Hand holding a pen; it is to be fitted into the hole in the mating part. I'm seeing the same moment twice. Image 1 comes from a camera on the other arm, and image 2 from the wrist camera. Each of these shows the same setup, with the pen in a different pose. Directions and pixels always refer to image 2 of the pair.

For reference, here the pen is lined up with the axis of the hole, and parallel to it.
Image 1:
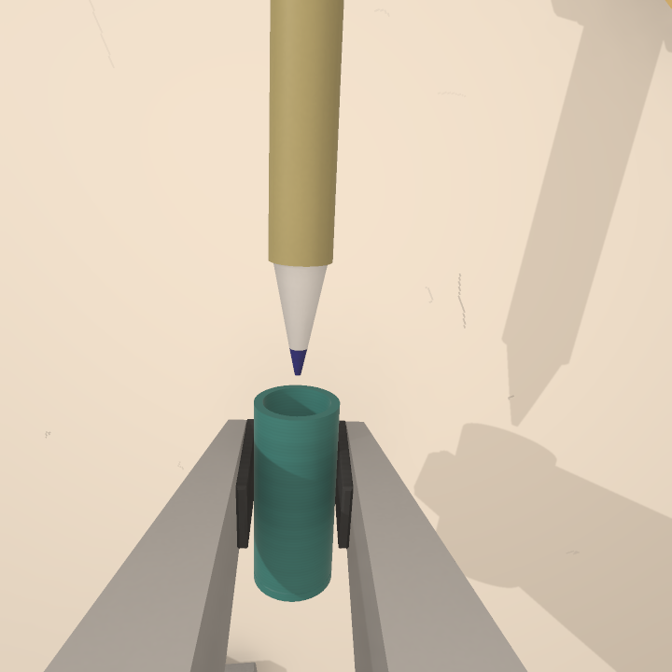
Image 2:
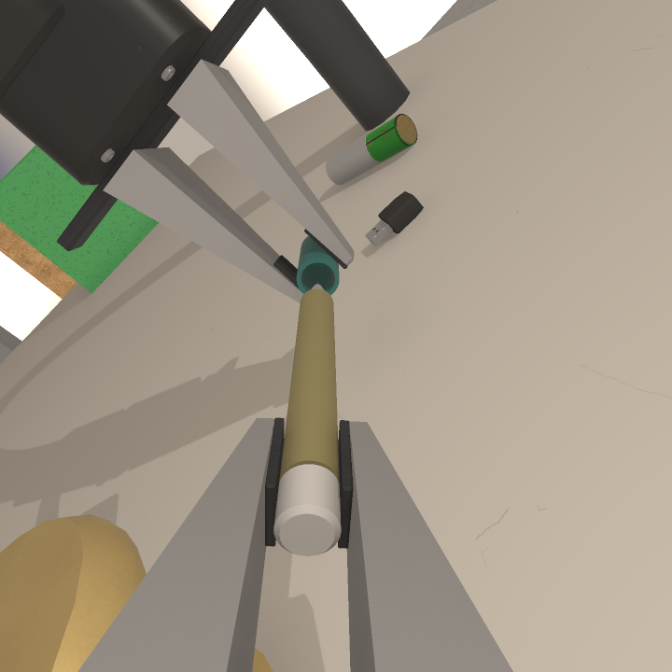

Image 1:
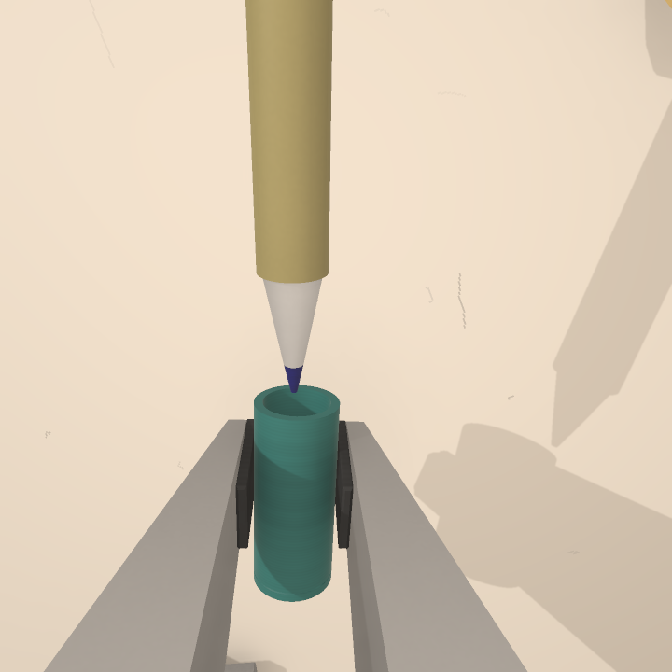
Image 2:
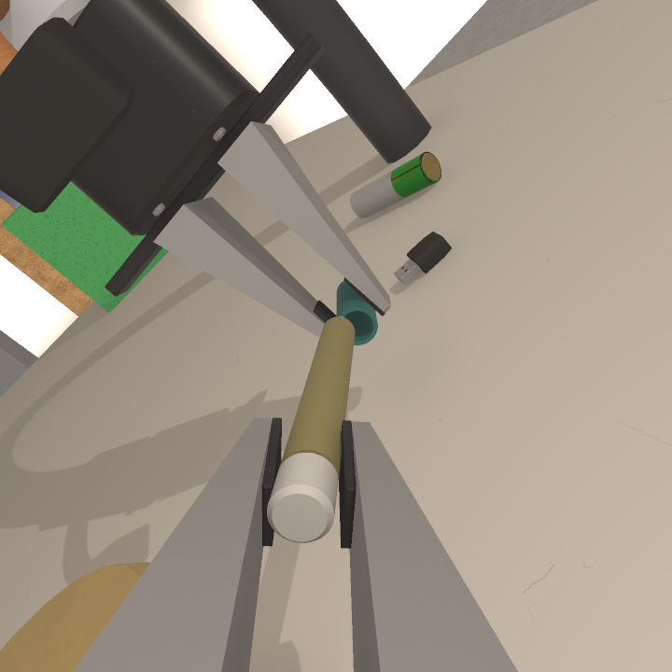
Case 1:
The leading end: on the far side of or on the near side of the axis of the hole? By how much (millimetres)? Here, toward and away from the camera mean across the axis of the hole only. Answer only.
Near side, 6.3 mm
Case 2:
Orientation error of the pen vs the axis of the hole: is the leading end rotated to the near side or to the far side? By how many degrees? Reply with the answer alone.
Far side, 6°
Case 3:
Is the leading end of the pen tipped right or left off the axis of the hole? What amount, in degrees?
Right, 3°
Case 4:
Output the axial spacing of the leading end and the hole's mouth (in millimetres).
5.5 mm
